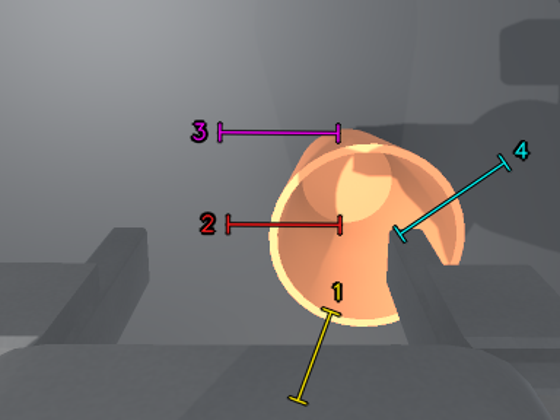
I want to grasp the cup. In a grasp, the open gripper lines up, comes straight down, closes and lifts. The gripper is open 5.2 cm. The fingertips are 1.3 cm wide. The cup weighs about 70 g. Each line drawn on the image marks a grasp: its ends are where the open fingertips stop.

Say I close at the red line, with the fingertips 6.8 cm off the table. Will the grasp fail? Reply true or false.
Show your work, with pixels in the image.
Open fingertips: (228, 224) and (340, 225)
Way in: clear.
The fingers overlap it by 2.0 cm from their tips.
Width at the pads: 0.6 cm
Once gripped, the pads press on it about 10° from head-on.
Weight: about 70 g
Center of mass: (354, 201), 3.9 cm horizontally from the middle of where it's gripped
The pads can hold that.
Answer: false
